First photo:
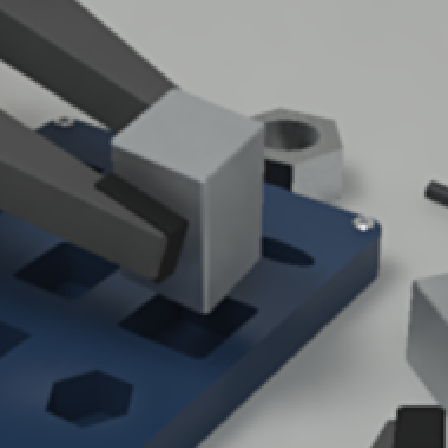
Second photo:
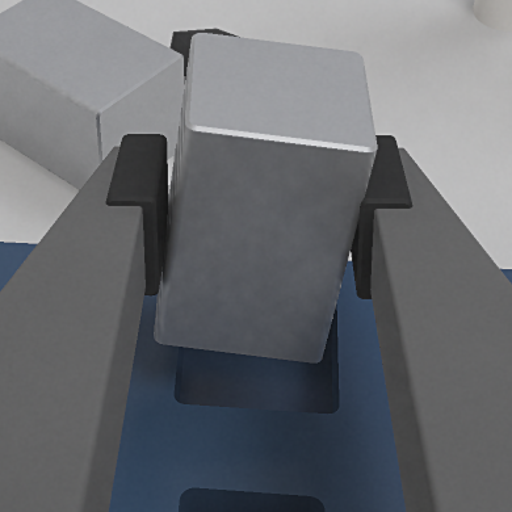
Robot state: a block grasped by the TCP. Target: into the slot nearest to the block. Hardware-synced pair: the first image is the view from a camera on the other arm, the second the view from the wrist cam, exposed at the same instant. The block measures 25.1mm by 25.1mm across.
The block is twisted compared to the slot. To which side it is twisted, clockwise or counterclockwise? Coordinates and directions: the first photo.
Counterclockwise
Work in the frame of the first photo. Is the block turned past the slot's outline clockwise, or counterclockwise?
counterclockwise
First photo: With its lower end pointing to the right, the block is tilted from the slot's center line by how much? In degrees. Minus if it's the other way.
-0.6
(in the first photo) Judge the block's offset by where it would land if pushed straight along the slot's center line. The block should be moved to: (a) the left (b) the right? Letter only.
a
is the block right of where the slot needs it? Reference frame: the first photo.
yes
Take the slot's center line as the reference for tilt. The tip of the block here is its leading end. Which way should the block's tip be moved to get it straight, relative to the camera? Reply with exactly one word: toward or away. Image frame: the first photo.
toward
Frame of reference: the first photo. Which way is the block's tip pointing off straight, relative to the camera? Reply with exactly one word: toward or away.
away
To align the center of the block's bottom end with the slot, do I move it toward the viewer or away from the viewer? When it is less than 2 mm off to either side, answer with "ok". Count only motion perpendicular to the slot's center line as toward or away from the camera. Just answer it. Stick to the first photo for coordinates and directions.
Toward
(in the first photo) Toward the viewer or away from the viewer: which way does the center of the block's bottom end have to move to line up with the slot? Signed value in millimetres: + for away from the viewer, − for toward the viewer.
-4
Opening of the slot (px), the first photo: (189, 317)
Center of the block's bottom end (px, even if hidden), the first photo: (191, 266)
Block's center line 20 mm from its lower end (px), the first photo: (190, 201)
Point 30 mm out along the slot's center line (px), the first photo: (185, 210)
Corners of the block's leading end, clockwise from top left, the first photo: (120, 275), (178, 221), (260, 257), (205, 314)
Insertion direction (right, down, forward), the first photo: [-0.04, 0.79, 0.62]
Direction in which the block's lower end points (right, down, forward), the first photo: [-0.07, 0.68, 0.73]
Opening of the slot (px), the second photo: (258, 344)
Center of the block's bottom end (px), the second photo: (237, 297)
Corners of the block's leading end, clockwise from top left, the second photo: (165, 238), (311, 256), (318, 363), (156, 343)
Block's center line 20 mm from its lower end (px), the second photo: (257, 197)
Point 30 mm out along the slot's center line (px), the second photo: (264, 211)
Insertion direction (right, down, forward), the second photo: [0.03, 0.77, 0.64]
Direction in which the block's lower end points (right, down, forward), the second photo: [-0.10, 0.82, 0.56]
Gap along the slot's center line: 12 mm
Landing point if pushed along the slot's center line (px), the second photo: (236, 349)
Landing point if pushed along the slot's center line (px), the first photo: (192, 309)
